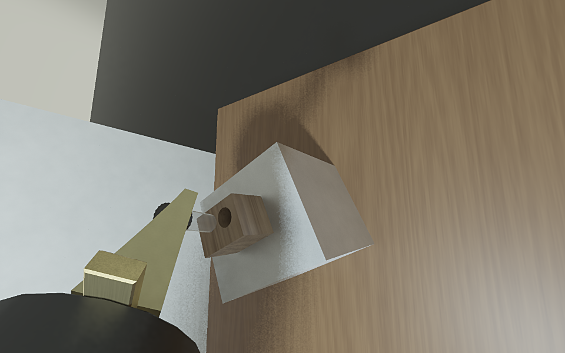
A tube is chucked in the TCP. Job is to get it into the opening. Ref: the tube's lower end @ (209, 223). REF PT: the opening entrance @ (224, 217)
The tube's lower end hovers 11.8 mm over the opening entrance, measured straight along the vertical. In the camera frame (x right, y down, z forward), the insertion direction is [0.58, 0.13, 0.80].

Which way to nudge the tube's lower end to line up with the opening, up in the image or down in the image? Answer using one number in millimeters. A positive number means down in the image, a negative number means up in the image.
-3.9

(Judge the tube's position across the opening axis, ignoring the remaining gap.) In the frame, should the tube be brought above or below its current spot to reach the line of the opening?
Above

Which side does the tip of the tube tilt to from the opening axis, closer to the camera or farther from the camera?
farther

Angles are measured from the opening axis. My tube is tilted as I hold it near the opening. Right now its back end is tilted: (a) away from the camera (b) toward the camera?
b
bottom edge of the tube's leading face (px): (208, 231)
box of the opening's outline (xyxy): [217, 207, 231, 227]
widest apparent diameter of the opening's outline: 21 px
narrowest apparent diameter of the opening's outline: 13 px
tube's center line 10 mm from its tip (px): (200, 222)
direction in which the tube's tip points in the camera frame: [0.32, 0.27, 0.91]
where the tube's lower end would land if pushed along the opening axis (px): (223, 223)
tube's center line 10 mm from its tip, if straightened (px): (196, 223)
